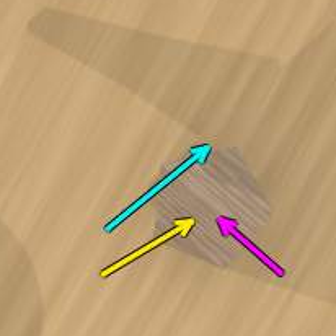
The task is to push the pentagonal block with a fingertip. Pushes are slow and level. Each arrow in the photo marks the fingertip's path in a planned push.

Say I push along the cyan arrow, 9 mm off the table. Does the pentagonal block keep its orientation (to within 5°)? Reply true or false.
false
